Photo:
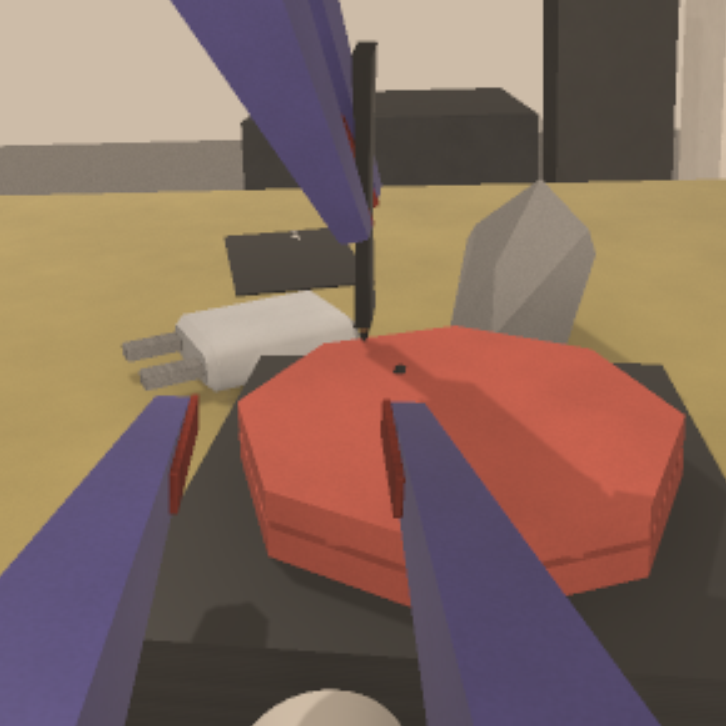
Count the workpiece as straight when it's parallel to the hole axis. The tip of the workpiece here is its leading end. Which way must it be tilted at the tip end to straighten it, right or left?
right
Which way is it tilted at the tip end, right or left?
left
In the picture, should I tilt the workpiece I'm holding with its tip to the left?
No
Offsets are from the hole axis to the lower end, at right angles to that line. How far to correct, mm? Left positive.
-7.9 mm
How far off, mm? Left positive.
7.9 mm
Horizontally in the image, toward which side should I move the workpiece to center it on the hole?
The right.
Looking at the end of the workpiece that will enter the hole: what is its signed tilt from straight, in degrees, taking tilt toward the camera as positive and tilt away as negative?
-20°
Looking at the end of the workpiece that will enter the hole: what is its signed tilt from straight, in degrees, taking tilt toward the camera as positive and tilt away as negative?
-20°
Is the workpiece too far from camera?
Yes
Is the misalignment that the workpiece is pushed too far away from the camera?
Yes
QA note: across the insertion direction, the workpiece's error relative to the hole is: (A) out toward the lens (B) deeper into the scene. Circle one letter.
B
